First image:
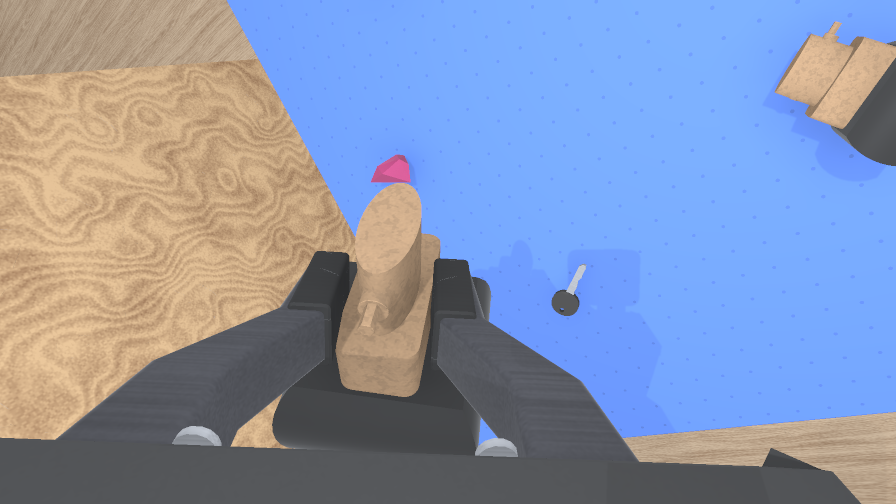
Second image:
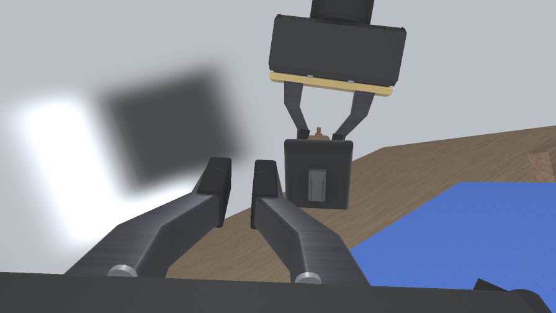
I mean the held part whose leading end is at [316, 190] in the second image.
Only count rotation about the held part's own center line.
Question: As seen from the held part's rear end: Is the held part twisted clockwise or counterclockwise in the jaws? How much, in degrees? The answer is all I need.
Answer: clockwise, 7°
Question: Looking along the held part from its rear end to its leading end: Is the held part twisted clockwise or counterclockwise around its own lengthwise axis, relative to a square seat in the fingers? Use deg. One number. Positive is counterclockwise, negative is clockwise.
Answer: -7
